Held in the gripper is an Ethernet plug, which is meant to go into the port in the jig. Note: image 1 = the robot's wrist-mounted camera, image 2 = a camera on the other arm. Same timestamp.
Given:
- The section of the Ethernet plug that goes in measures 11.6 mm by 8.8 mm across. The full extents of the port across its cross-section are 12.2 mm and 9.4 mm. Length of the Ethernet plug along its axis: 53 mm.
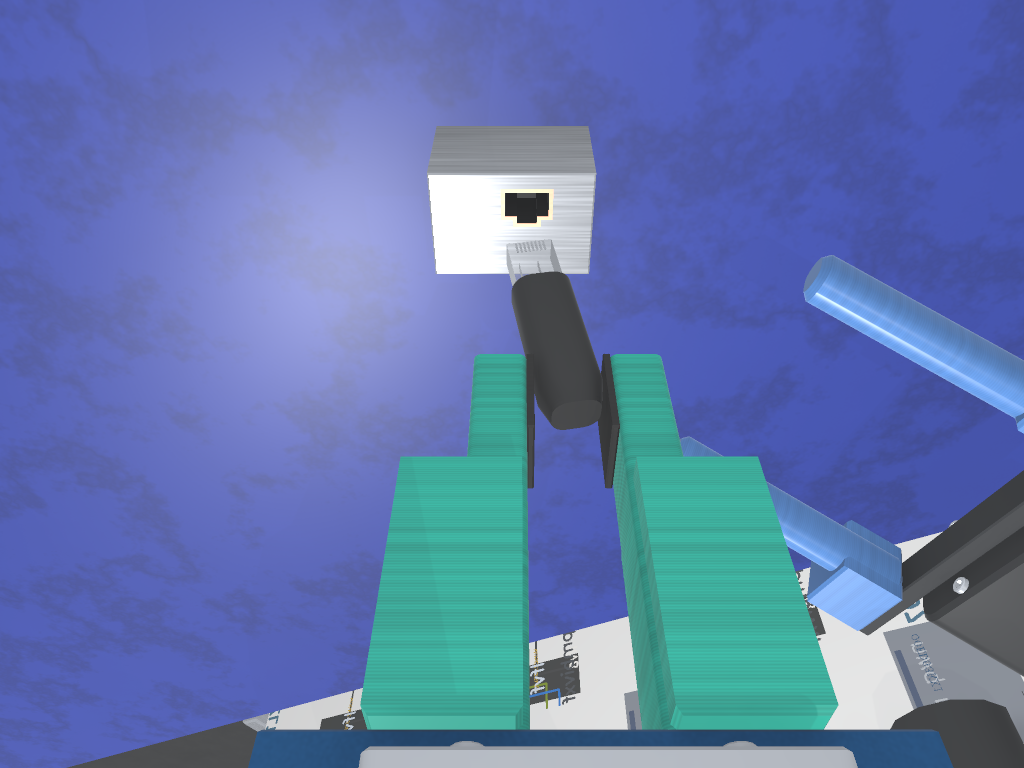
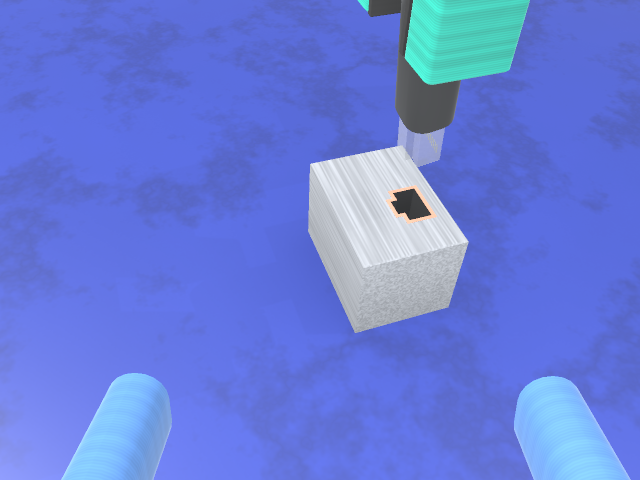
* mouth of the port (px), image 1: [526, 204]
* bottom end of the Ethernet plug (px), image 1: [528, 250]
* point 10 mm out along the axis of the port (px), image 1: [527, 222]
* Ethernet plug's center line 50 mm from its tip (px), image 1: [573, 403]
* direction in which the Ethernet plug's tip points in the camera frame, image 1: [-0.18, -0.76, 0.62]
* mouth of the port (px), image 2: [411, 203]
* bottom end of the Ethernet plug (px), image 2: [419, 148]
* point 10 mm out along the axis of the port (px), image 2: [416, 179]
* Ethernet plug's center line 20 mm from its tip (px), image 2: [425, 97]
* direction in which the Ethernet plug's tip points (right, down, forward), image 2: [0.06, 0.49, 0.87]
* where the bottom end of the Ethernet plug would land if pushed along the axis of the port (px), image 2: [408, 205]
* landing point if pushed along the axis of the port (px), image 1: [527, 208]

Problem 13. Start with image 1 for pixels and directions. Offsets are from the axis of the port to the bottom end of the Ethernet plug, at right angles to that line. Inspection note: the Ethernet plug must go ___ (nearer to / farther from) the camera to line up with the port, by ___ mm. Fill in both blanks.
Nearer to, 1.3 mm

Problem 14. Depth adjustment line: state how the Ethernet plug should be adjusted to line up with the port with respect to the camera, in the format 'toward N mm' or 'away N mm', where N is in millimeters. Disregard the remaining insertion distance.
toward 1.3 mm

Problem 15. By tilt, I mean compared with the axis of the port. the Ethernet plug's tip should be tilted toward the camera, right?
no

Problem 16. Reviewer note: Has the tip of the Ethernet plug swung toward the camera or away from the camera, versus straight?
The tip has swung 10° toward the camera.

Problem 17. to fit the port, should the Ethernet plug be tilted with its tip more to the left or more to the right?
right

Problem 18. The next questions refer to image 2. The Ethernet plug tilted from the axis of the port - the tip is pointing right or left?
right

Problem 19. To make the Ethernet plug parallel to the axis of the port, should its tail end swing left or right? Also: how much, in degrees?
right, 2°
